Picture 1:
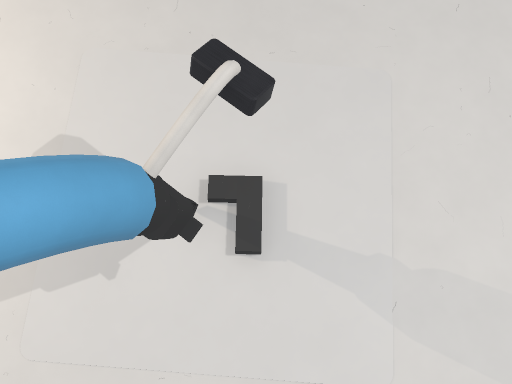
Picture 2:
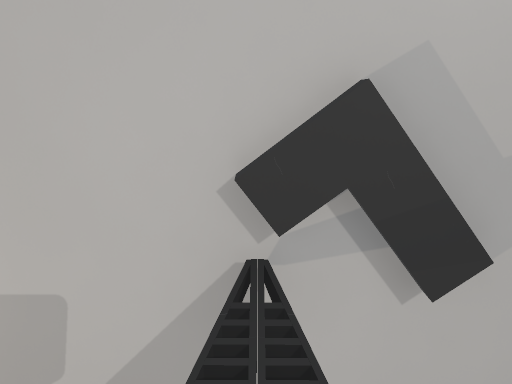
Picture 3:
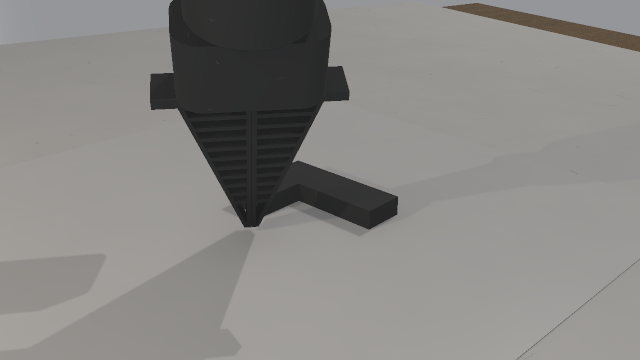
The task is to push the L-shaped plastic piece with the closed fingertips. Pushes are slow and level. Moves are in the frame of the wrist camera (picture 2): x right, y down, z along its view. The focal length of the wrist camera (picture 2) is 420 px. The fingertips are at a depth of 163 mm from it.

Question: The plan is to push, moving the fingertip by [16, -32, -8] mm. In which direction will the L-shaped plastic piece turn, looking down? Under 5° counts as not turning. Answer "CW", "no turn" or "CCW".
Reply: CW

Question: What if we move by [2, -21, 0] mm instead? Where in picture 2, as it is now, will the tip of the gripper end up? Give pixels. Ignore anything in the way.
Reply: [261, 214]
